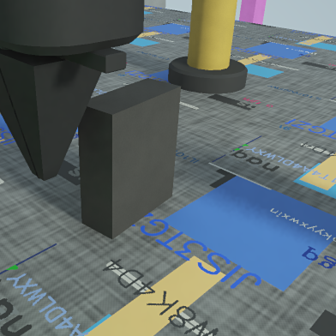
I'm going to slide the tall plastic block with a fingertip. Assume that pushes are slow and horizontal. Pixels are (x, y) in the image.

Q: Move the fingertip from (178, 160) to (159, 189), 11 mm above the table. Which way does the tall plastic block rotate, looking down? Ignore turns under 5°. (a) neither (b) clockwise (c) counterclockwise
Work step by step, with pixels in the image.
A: In the image, it goes mostly down.
The center of mass is at (130, 155). Projected to the push's height, it's at (129, 194).
The push's line passes right of the center of mass.
Pushing down, right of the center of mass, turns it clockwise.
Answer: b
